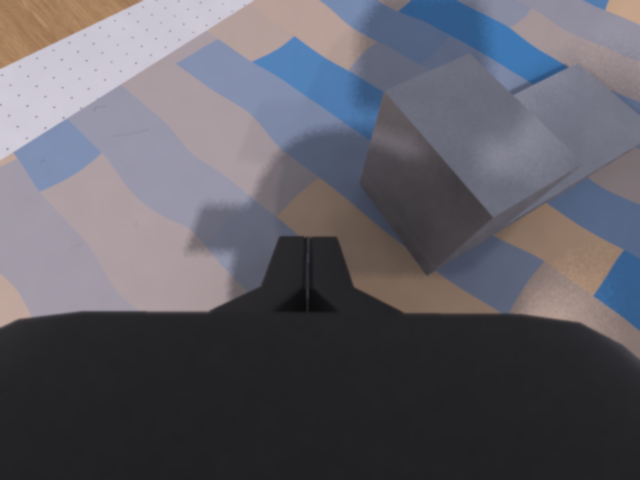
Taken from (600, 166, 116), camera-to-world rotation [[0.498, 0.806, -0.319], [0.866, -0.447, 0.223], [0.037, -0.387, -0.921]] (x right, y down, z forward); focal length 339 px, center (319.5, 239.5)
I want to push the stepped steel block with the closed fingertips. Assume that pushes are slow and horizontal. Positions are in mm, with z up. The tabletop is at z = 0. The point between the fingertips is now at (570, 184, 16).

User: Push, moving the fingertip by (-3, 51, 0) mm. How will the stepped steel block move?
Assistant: It slides along with almost no turn.

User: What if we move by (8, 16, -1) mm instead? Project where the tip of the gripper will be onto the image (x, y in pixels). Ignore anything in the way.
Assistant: (364, 260)

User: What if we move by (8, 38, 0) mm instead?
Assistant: (420, 227)
